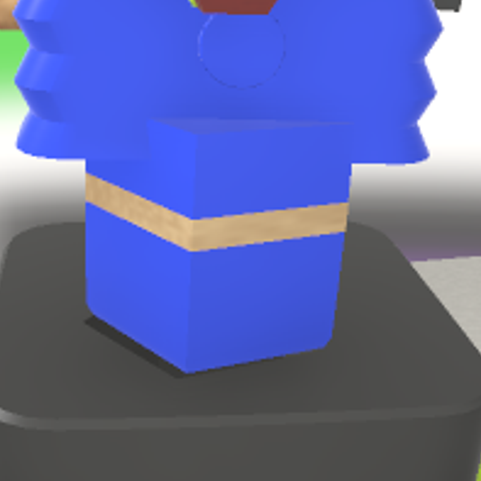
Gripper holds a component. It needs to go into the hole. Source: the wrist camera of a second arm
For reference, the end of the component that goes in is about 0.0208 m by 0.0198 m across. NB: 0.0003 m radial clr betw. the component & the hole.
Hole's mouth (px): (205, 319)
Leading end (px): (213, 313)
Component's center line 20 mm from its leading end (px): (226, 84)
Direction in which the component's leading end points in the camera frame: [-0.01, 0.90, 0.44]
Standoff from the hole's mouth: 3 mm
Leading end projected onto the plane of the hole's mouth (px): (212, 343)
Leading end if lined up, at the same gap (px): (206, 290)
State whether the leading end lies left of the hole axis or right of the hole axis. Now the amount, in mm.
Right, 1 mm
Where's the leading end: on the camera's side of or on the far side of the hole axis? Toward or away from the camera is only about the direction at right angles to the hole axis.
Camera's side
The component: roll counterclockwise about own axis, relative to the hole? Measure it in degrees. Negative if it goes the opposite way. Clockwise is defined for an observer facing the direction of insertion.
0
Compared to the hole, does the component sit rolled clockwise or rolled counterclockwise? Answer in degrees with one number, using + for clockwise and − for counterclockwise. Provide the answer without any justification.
0
